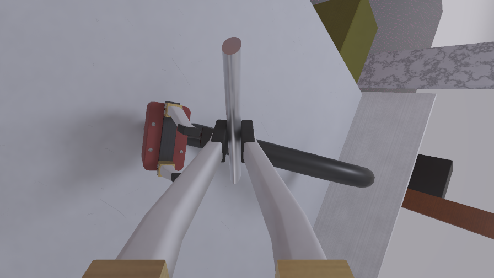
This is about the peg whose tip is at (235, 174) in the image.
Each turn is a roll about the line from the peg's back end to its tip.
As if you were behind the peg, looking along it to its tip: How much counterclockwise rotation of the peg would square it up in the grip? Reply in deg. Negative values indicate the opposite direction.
6
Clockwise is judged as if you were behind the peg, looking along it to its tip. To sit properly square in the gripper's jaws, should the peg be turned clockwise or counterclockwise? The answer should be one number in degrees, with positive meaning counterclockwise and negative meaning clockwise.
6
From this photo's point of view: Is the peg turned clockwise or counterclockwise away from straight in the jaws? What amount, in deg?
6 deg clockwise
